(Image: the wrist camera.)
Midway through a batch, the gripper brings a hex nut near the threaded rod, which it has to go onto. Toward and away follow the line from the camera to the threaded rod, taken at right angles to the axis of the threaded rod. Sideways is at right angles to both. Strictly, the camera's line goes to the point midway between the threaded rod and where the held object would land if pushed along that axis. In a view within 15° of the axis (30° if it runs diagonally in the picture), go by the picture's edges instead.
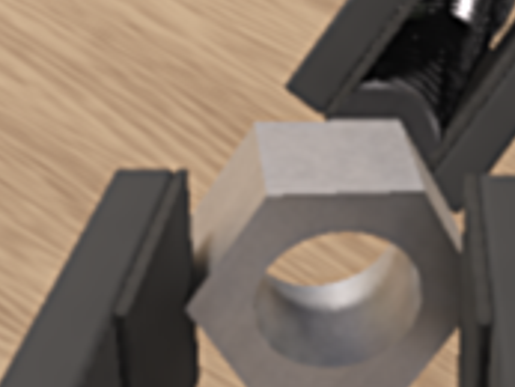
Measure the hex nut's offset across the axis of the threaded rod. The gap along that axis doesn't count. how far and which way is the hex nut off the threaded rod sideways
1 mm left
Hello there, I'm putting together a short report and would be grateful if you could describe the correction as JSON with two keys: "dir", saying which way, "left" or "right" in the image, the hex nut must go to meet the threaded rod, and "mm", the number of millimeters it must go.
{"dir": "right", "mm": 1}
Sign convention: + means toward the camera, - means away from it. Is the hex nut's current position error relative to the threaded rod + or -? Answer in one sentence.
The error is +.
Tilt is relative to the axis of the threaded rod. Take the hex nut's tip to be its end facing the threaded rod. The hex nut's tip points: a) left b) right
a
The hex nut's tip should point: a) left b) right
b
